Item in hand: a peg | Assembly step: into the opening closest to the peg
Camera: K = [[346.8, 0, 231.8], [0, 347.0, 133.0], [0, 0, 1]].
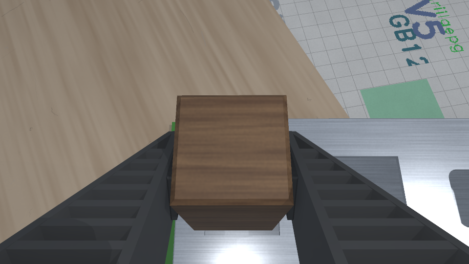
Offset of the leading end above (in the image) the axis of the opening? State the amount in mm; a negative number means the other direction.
-0.1
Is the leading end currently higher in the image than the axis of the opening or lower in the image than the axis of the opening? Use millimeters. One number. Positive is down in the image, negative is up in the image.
0.1
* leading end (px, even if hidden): (233, 192)
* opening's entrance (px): (241, 197)
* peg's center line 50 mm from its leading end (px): (231, 147)
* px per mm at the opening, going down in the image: 2.5
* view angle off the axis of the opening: 11°
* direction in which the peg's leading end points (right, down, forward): [0.01, 0.37, 0.93]
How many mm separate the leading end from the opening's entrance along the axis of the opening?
Unclear when looking along the axis: about 4 to 19 mm. A look from the side would settle it.
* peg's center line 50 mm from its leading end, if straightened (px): (233, 147)
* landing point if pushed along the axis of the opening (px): (233, 198)
